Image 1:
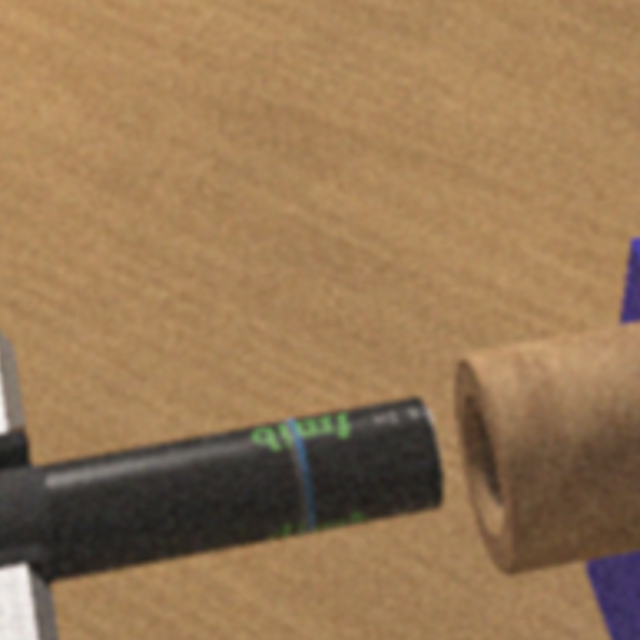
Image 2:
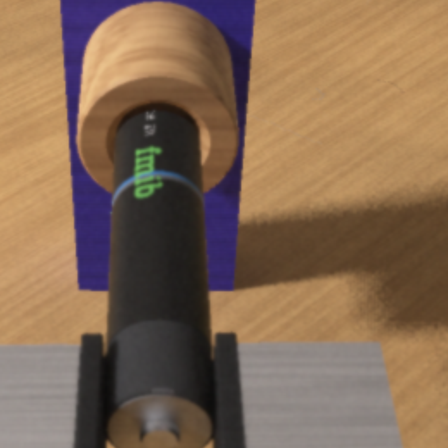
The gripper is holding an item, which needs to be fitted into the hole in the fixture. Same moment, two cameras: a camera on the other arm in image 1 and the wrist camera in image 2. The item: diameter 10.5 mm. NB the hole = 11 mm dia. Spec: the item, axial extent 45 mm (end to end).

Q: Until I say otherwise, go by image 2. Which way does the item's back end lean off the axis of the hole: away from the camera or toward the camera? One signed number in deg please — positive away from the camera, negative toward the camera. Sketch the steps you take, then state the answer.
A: Tip at (157, 145)
30 mm back along its center line: (158, 320)
If it were straight, that would be at (158, 320)
The difference has a component of 0.0 px toward the camera
At about 6.98 px/mm, that's 0.0 / 6.98 = 0.0 mm
Its back end leans asin(0.0 / 30) = 0° that way
So: 0
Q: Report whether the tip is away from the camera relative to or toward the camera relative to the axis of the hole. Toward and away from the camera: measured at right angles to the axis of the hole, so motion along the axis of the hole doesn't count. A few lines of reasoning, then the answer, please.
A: Image 2: tip at (157, 145), hole at (158, 144)
Image 1: tip at (431, 451), hole at (482, 464)
Let g be the gap along the axis, d the offset away from image 2's camera, and s the offset to the right in image 2
s ≈ 0.0 mm
In image 2 it looks 0.2 mm out along the axis: 0.58 g + 0.81 d = 0.2
In image 1 it looks 4.3 mm out along the axis: 0.98 g + 0.16 d - 0.11 s = 4.3
Solving: g = 4.9 mm, d = -3.3 mm
So: toward
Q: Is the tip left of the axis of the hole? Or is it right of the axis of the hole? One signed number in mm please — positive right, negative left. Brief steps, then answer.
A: Tip at (157, 145), hole at (158, 144)
Gap along the axis ≈ 5.0 mm
Pushed straight in, it lands at (157, 122)
Its miss has a component of 0.3 px left
Scale that way ≈ 7.94 px/mm
Offset = 0.3 / 7.94 = 0.0 mm
So: 0.0
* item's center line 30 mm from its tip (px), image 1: (106, 512)
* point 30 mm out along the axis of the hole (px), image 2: (159, 309)
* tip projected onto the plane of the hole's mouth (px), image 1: (483, 442)
